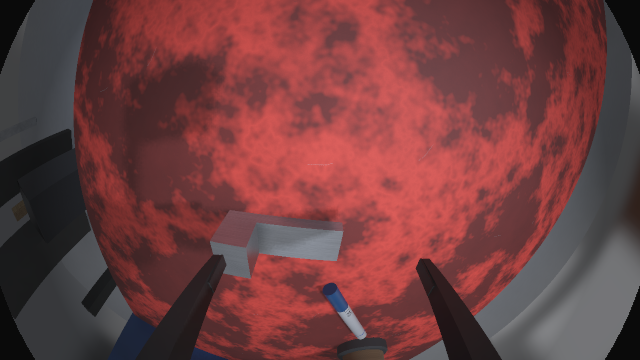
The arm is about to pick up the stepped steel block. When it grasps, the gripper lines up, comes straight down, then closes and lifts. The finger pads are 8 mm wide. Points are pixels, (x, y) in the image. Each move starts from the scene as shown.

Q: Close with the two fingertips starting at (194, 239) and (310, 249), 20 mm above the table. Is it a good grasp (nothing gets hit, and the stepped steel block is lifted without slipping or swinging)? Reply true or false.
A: true

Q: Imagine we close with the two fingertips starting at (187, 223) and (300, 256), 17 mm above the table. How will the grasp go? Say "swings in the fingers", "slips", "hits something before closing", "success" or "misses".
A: success

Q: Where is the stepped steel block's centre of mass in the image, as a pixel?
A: (264, 241)

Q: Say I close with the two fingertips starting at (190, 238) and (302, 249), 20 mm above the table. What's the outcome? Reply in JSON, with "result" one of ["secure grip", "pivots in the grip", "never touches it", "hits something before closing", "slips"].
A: {"result": "secure grip"}

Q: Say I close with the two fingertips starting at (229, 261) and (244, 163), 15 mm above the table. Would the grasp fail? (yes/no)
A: no

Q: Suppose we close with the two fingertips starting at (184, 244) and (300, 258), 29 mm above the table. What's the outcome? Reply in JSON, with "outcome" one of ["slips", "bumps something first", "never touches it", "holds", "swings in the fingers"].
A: {"outcome": "holds"}
